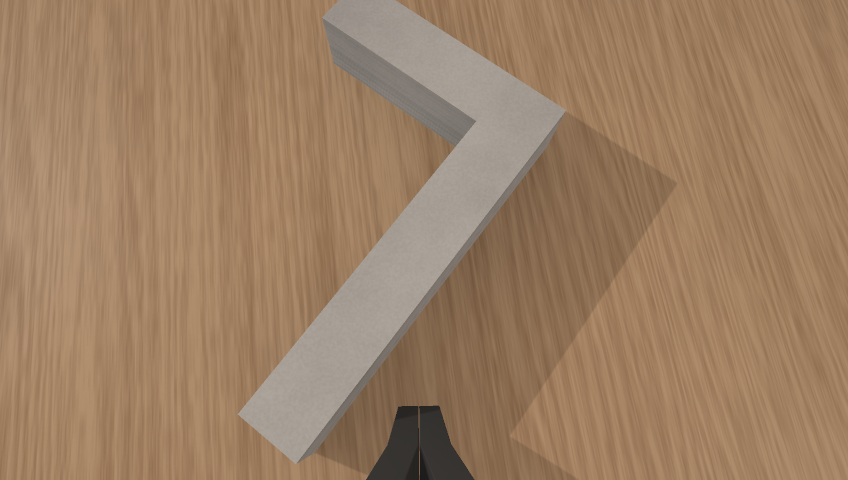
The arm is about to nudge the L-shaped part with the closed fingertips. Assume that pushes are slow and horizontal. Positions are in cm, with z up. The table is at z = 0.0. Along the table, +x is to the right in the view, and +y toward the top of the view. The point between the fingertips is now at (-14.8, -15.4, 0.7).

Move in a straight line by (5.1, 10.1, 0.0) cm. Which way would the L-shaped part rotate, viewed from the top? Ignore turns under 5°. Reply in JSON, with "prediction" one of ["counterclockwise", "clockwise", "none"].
{"prediction": "none"}

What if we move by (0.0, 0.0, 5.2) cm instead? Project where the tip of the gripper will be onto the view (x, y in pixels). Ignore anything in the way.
(419, 443)
